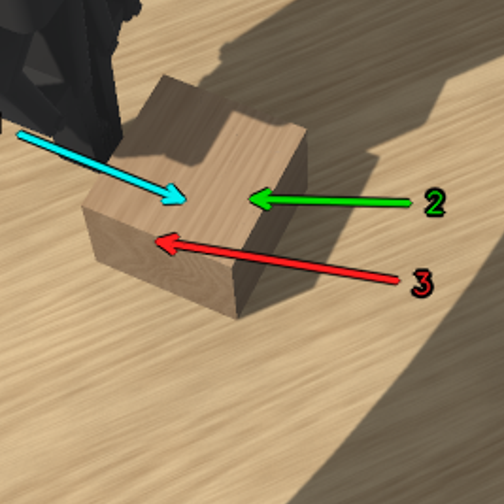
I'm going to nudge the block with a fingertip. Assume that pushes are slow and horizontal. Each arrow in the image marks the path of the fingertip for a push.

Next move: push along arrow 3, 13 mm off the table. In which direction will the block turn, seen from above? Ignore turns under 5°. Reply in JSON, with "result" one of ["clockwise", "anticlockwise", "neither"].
{"result": "clockwise"}
